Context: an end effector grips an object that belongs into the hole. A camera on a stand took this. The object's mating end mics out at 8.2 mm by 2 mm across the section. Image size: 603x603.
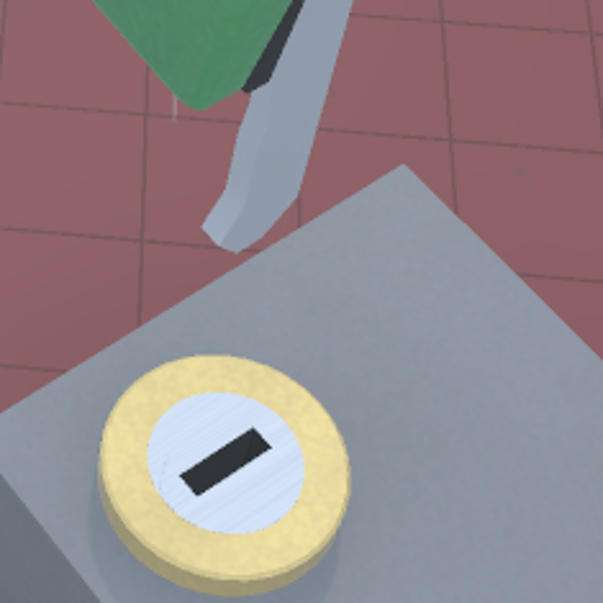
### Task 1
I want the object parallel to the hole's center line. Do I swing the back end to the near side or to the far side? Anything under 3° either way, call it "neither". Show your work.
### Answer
Leading end at (240, 236)
20 mm back along its center line: (280, 74)
If it were straight, that would be at (280, 74)
The difference has a component of 0.0 px to the far side
At about 11.86 px/mm, that's 0.0 / 11.86 = 0.0 mm
Its back end leans asin(0.0 / 20) = 0° that way
=> neither
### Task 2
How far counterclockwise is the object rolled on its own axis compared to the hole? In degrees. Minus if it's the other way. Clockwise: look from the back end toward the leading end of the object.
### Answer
+1
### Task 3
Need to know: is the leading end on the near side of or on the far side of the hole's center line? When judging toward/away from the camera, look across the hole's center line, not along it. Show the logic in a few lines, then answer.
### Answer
Leading end at (240, 236), hole at (225, 461)
Gap along the axis ≈ 43.4 mm
Pushed straight in, it lands at (175, 495)
Its miss has a component of 46.9 px to the near side
Scale that way ≈ 9.93 px/mm
Offset = 46.9 / 9.93 = 4.7 mm
=> Near side
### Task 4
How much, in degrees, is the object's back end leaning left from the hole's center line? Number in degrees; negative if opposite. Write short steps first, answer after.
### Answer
Leading end at (240, 236)
20 mm back along its center line: (280, 74)
If it were straight, that would be at (280, 74)
The difference has a component of 0.0 px left
At about 15.36 px/mm, that's 0.0 / 15.36 = 0.0 mm
Its back end leans asin(0.0 / 20) = 0° that way
=> 0
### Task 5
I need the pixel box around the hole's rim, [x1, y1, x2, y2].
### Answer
[178, 426, 272, 497]
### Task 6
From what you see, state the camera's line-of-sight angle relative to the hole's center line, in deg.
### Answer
28
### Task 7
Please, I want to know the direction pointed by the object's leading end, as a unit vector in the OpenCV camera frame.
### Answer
[0.02, 0.61, 0.79]
